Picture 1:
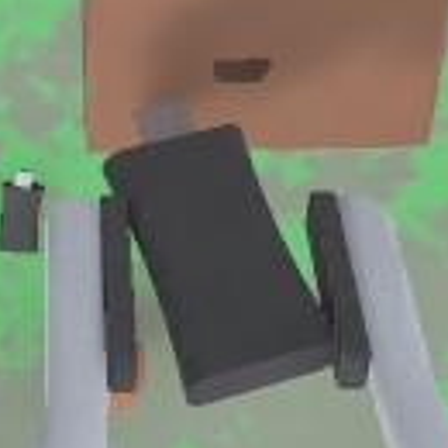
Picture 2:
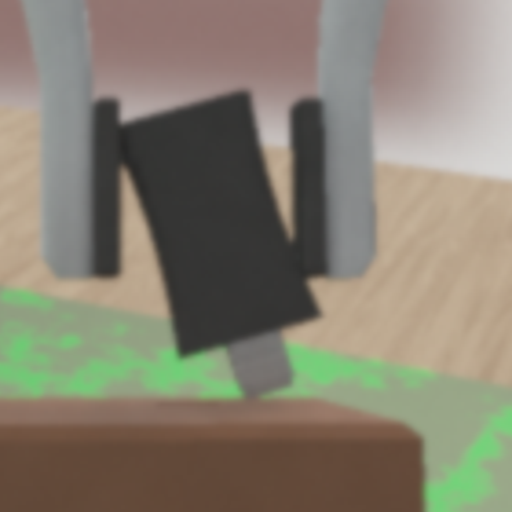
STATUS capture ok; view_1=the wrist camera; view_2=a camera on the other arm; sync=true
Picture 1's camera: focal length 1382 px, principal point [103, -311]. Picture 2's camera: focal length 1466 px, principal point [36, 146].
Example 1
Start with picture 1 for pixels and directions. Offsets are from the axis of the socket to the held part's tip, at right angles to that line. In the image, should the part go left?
No
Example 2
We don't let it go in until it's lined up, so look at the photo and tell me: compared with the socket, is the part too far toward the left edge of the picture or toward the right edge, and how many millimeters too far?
Toward the left edge, 8.3 mm
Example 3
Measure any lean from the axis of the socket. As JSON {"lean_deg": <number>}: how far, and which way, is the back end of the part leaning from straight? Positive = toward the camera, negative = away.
{"lean_deg": -9}
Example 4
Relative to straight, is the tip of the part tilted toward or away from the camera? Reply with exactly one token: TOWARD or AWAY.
TOWARD
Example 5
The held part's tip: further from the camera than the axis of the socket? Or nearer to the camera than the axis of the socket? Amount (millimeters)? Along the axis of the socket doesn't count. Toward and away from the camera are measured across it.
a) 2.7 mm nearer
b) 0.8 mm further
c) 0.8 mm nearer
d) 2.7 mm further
d
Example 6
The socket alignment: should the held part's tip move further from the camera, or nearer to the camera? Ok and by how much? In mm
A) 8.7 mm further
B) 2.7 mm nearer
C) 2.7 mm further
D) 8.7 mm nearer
B
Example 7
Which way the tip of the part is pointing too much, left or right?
It points too much to the left.
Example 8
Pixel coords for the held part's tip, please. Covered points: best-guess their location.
[154, 108]
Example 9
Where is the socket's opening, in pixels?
[240, 71]
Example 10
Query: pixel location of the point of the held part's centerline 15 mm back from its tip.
[213, 248]
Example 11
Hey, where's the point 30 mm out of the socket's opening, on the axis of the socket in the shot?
[291, 366]
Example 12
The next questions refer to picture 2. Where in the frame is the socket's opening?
[185, 404]
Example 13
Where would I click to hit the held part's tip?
[268, 393]
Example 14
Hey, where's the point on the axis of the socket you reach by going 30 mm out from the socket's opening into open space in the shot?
[181, 52]
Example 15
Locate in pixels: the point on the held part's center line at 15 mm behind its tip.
[217, 229]
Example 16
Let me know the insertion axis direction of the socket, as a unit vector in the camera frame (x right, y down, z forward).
[0.00, 0.99, -0.10]
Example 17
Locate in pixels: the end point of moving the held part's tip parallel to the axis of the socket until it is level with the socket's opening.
[268, 401]
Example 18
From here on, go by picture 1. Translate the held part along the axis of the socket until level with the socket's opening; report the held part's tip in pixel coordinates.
[154, 103]
